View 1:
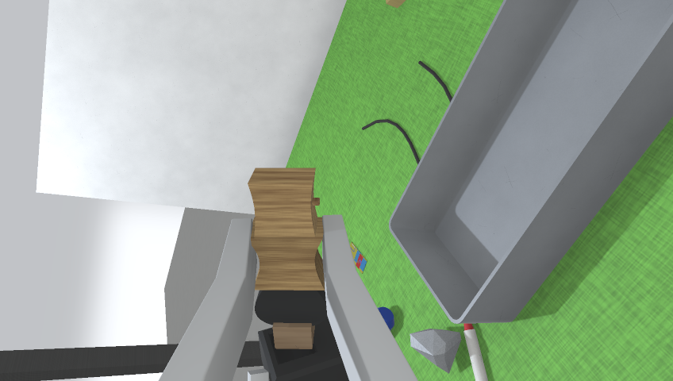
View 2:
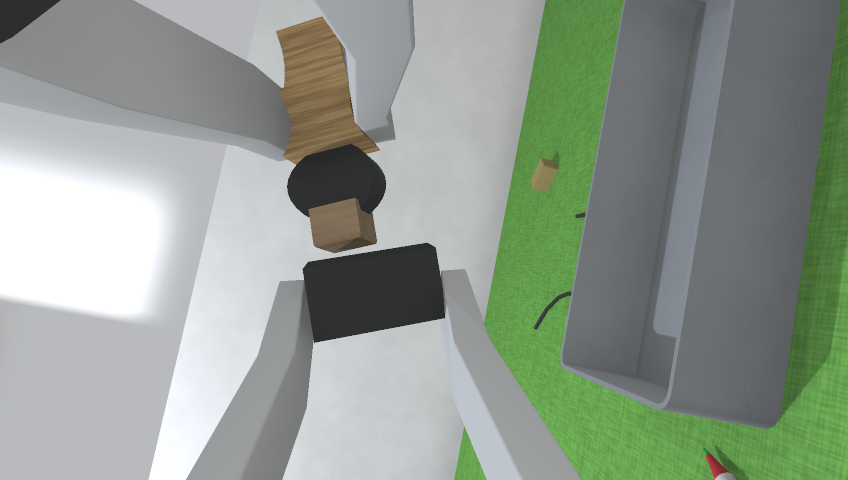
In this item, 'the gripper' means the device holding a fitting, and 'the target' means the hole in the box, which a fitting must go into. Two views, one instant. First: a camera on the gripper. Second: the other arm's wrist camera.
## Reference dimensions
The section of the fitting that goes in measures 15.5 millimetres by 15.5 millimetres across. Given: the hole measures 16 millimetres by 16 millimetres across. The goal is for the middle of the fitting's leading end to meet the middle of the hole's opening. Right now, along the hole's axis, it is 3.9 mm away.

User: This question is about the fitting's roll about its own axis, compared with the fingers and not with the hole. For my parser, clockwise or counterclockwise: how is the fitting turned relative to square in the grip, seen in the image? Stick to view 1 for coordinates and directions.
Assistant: clockwise
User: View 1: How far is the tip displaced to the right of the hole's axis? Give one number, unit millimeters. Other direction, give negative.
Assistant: 2
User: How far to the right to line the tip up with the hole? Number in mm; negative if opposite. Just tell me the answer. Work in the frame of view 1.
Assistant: -2
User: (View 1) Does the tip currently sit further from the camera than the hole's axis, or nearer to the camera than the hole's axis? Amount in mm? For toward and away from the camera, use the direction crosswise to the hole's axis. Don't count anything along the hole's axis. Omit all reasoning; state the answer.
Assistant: 0 mm
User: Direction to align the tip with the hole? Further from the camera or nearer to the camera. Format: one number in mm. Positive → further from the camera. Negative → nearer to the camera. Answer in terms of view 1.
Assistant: 0
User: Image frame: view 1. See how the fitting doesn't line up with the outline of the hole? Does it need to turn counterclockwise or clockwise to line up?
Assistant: counterclockwise
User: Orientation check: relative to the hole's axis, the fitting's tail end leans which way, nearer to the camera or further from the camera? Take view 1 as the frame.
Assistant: Further
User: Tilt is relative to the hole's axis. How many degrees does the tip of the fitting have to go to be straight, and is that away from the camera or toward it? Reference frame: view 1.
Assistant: 8°, away from the camera
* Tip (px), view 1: [295, 335]
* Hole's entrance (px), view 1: [292, 342]
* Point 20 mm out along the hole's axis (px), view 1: [290, 310]
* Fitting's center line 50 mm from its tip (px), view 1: [287, 237]
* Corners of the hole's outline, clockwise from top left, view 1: [269, 333], [304, 322], [315, 351], [279, 363]
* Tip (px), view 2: [346, 245]
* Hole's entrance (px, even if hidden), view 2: [343, 258]
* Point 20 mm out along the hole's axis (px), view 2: [333, 196]
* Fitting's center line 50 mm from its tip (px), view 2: [324, 100]
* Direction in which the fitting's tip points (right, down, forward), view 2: [0.17, 0.97, -0.19]
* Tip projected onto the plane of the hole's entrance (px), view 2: [348, 257]
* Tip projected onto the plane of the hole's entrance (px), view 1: [296, 341]
